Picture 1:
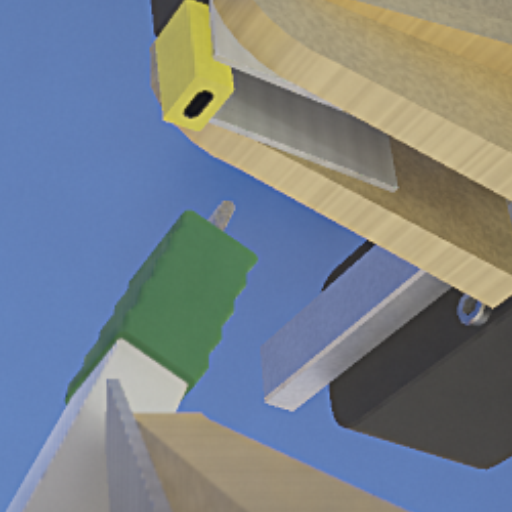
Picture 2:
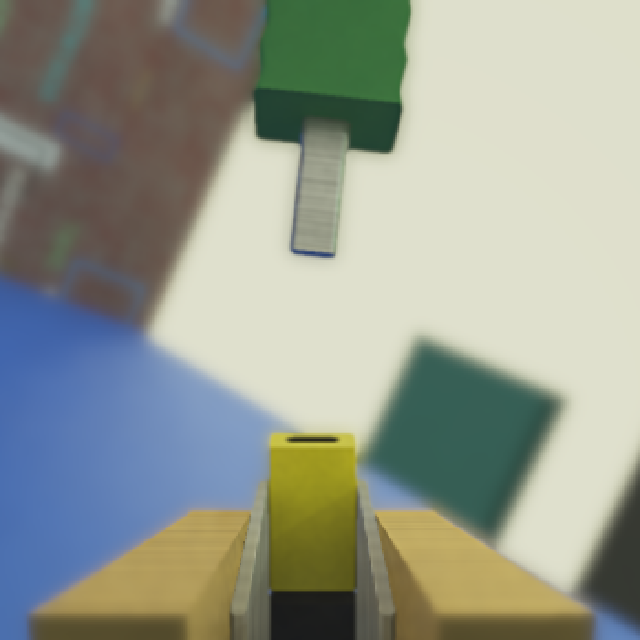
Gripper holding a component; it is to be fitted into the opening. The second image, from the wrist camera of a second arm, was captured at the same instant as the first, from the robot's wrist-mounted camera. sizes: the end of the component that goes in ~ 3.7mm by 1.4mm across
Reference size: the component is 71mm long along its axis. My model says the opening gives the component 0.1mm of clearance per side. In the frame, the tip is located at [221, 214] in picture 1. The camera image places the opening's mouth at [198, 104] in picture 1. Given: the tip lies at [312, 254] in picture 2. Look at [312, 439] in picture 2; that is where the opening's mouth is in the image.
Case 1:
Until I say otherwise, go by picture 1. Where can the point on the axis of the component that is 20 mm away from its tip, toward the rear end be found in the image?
[159, 331]
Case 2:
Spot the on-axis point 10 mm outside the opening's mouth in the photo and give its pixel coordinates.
[207, 178]
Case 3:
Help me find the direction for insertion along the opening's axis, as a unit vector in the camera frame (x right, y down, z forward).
[0.01, -0.83, 0.56]
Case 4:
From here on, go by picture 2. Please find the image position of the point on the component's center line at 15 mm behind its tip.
[331, 70]
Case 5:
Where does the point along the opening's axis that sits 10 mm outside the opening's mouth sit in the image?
[312, 309]
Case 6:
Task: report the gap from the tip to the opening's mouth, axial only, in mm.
14
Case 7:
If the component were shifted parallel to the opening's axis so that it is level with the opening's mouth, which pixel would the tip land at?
[312, 443]
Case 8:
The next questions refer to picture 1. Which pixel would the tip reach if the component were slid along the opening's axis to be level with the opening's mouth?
[207, 107]
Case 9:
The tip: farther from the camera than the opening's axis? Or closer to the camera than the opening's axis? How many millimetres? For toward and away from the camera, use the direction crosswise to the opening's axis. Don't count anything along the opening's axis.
1 mm farther
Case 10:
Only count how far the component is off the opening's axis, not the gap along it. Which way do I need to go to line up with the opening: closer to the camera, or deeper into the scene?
Closer to the camera.
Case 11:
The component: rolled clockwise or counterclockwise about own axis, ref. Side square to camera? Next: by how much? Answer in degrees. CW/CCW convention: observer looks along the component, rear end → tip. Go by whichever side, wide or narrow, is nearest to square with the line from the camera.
10° clockwise
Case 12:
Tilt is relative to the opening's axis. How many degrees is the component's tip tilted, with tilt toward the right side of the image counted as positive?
19°
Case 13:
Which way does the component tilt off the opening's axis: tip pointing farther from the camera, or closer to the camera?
farther
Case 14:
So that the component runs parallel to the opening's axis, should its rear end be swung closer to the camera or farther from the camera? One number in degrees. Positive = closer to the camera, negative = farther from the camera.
-23
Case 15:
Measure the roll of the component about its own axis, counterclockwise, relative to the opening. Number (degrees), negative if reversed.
1
